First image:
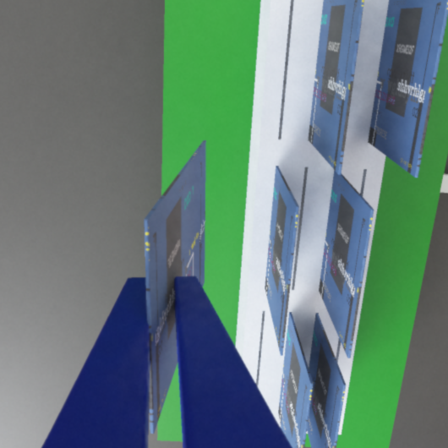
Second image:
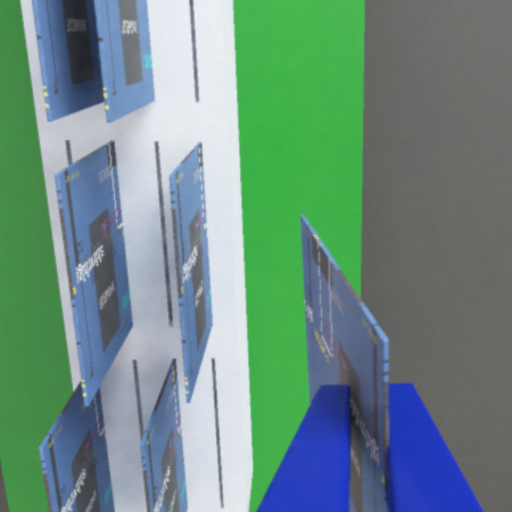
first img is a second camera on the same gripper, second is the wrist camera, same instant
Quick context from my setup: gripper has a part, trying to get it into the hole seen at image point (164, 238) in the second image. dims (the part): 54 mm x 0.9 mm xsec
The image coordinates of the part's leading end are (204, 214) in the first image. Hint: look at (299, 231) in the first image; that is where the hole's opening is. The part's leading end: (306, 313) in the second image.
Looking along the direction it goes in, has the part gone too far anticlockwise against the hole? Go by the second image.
Yes
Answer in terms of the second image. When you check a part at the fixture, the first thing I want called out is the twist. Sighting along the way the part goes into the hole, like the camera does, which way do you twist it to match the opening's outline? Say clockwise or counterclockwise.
clockwise
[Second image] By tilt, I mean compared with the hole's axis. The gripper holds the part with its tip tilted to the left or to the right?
The tip is tilted to the left.
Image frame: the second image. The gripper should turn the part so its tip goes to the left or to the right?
So the tip goes to the right.
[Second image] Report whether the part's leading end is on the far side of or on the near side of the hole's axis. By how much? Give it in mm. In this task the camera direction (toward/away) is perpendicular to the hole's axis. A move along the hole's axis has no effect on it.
Far side, 2 mm
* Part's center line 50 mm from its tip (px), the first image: (178, 269)
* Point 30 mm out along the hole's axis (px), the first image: (312, 260)
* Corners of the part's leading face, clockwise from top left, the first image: (203, 144), (206, 144), (204, 278), (202, 278)
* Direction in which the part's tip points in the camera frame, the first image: [0.17, -0.34, 0.92]
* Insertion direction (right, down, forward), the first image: [0.02, -0.36, 0.93]
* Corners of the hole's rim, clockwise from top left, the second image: (154, 145), (158, 145), (173, 323), (169, 323)
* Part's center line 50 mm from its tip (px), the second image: (343, 394)
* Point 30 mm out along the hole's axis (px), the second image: (144, 268)
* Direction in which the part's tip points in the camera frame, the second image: [-0.27, -0.36, 0.89]
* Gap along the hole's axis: 25 mm
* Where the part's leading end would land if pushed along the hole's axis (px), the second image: (305, 284)
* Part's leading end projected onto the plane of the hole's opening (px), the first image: (203, 194)
